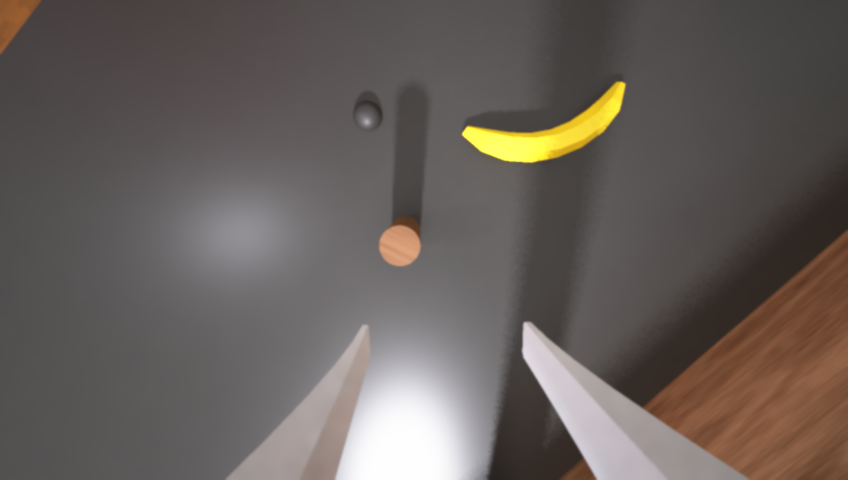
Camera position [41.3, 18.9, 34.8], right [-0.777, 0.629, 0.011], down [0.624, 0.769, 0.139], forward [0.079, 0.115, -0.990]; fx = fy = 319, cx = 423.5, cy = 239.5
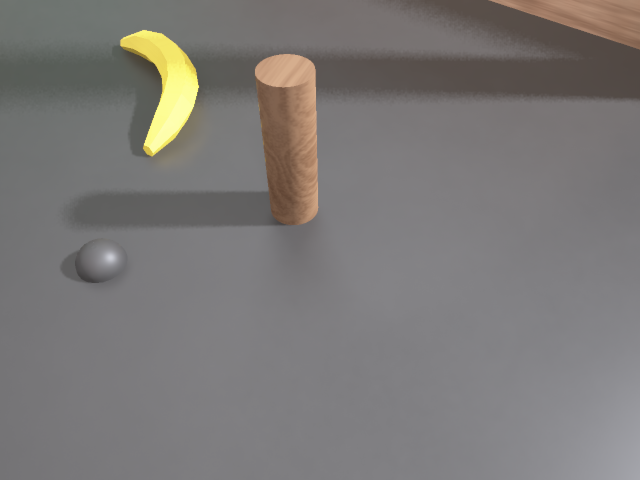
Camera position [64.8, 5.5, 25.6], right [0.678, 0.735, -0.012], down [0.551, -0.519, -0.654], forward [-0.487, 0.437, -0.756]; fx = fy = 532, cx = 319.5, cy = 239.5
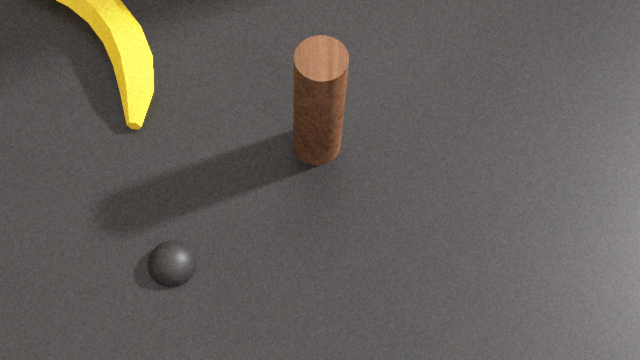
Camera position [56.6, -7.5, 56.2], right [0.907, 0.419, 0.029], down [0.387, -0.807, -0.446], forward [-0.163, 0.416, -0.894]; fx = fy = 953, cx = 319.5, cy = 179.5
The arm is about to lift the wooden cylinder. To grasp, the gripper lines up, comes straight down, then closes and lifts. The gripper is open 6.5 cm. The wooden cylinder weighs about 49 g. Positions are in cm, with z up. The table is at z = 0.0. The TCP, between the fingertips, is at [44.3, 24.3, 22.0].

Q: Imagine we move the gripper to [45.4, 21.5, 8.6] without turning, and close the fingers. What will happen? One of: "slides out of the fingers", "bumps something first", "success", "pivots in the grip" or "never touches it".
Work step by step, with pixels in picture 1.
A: Open fingertips: [362, 251] and [441, 249]
Their height above the table: 8.6 cm
Way in: clear.
The fingers overlap it by 1.7 cm from their tips.
Width at the pads: 3.1 cm
Once gripped, the pads press on it head-on.
Weight: about 49 g
Center of mass: [403, 237], 0.7 cm horizontally from the middle of where it's gripped
The pads can hold that.
Answer: success

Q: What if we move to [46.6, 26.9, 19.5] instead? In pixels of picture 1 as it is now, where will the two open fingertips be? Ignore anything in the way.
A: [375, 381] and [501, 378]

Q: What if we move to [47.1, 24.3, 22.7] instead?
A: [314, 389] and [473, 386]

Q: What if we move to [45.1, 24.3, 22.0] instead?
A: [354, 352] and [507, 349]
